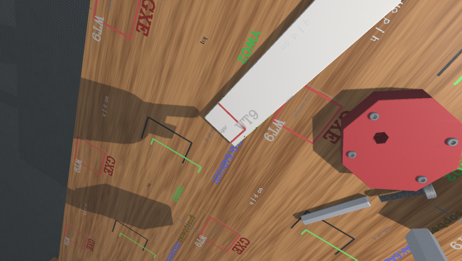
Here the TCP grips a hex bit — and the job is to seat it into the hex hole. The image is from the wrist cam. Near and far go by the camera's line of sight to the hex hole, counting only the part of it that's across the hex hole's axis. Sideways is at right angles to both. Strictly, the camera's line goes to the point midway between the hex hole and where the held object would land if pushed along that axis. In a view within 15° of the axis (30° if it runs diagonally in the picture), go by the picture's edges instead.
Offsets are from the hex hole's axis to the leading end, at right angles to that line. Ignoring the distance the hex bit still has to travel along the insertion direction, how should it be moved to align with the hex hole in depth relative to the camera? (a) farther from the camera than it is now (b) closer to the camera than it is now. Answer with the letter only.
a
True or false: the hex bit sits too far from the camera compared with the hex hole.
False
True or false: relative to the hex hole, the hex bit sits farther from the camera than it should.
False
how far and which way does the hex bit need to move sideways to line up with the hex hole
1.4 mm right
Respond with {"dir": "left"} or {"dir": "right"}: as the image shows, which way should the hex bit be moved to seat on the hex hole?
{"dir": "right"}
